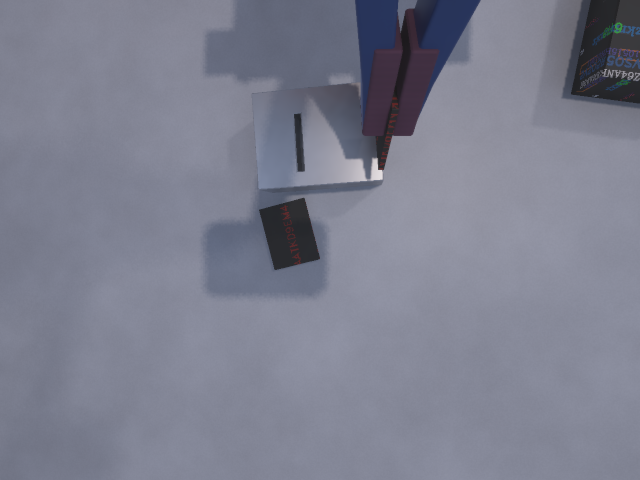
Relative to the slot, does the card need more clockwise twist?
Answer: No.

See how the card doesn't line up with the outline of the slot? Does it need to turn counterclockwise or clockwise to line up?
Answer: counterclockwise

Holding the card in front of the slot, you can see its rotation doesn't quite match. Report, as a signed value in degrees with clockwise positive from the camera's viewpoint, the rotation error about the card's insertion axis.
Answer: +2 degrees

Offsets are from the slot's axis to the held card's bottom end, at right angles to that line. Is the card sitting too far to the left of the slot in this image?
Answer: No

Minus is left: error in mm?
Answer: 34.0 mm

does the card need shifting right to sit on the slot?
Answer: no

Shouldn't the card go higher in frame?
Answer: Yes

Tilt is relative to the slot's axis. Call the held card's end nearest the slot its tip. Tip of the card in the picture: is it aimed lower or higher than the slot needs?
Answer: lower

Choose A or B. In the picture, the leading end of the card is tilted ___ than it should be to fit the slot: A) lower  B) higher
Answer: A

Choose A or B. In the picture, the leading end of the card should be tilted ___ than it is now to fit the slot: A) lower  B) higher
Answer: B
